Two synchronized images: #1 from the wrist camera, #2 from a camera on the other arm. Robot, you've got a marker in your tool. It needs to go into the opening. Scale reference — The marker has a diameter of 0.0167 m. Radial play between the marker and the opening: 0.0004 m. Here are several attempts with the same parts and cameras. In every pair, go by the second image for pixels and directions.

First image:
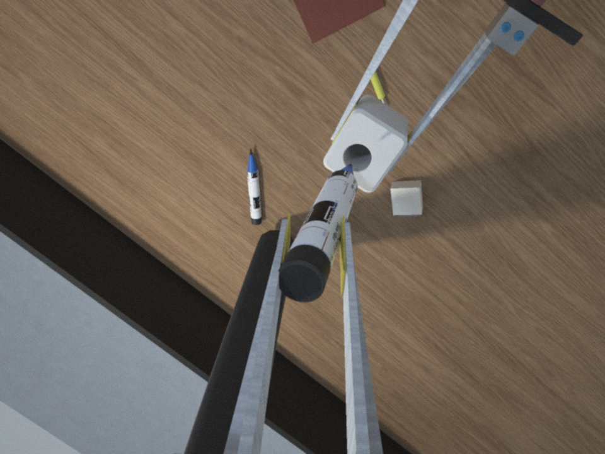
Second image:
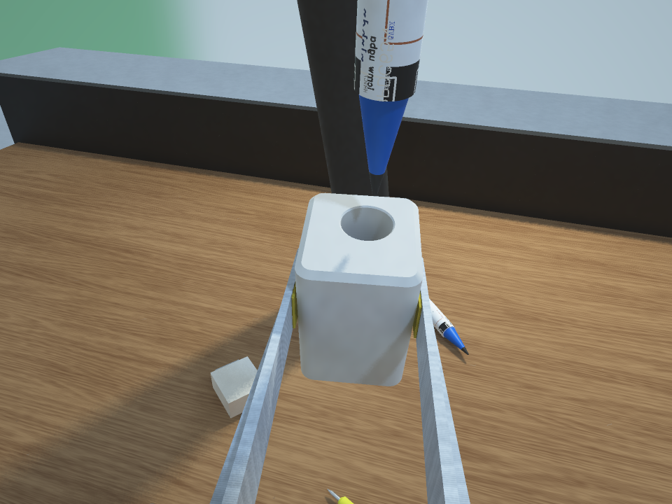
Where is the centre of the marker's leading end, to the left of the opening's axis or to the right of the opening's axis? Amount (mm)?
1.7 mm right
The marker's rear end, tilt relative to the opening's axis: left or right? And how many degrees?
0 deg
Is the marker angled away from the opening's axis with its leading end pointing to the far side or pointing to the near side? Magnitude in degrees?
0 deg
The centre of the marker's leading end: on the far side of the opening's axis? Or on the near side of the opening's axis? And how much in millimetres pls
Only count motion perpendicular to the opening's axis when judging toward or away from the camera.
3.1 mm to the far side
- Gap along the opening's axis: 9.6 mm

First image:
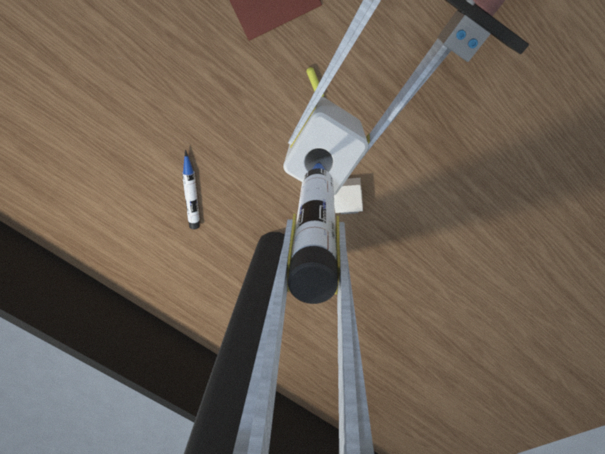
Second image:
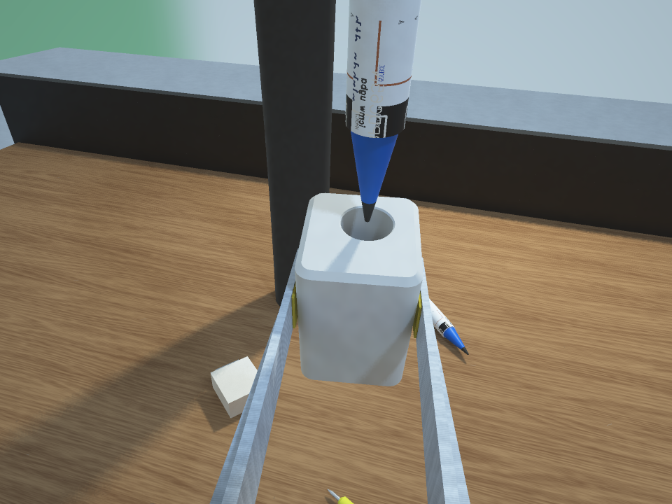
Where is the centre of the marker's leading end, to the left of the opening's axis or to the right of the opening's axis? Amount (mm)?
0.0 mm
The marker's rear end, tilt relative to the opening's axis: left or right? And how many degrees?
0 deg
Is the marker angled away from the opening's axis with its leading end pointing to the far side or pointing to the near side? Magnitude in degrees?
0 deg
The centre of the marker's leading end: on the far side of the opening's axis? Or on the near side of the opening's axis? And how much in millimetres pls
0.0 mm
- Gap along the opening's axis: 0.8 mm

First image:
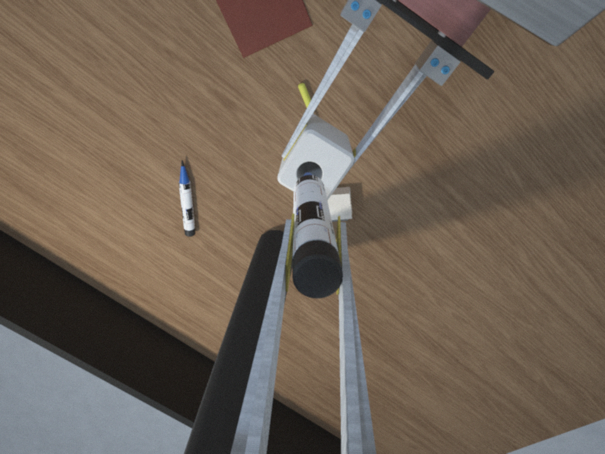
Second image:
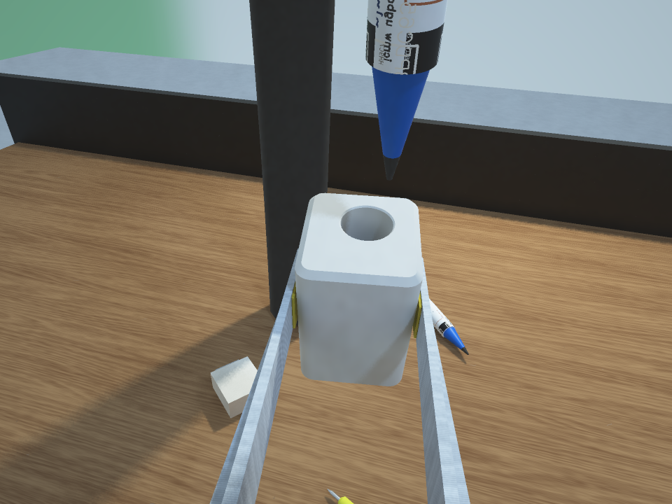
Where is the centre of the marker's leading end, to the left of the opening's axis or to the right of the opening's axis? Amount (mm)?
5.5 mm right
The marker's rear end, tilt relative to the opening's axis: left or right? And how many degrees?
1 deg left
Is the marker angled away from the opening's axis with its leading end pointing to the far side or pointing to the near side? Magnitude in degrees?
4 deg to the far side
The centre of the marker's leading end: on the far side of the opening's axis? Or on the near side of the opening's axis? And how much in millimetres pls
6.7 mm to the near side
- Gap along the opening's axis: 22.2 mm
